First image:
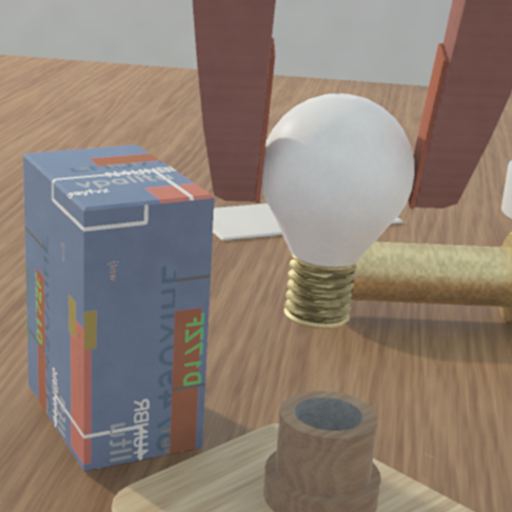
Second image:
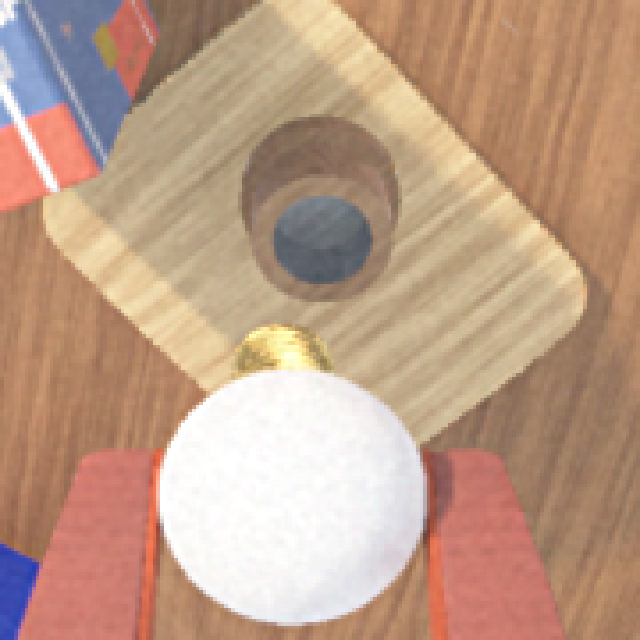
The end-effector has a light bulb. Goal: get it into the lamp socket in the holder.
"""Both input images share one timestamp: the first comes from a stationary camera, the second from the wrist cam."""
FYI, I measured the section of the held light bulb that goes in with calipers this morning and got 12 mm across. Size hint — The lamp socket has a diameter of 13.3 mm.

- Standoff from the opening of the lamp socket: 23.0 mm
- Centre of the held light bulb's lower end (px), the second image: (282, 364)

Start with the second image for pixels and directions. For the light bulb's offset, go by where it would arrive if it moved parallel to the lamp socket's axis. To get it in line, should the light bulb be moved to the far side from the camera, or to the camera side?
To the camera side, 5.9 mm.
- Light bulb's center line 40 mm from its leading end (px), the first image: (346, 96)
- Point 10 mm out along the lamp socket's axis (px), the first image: (333, 367)
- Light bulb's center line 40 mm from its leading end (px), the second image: (299, 576)
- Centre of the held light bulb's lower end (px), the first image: (315, 316)

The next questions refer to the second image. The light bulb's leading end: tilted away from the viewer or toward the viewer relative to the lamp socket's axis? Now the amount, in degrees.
0°
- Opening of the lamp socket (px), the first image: (328, 413)

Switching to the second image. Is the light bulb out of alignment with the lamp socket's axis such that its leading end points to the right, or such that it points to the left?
Left

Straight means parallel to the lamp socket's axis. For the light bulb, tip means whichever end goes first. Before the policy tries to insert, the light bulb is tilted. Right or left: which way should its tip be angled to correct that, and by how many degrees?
Right, 3 degrees
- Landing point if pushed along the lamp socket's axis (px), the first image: (305, 428)
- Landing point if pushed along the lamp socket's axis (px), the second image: (284, 280)
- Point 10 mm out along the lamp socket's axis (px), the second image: (324, 273)
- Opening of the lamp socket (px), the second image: (322, 240)
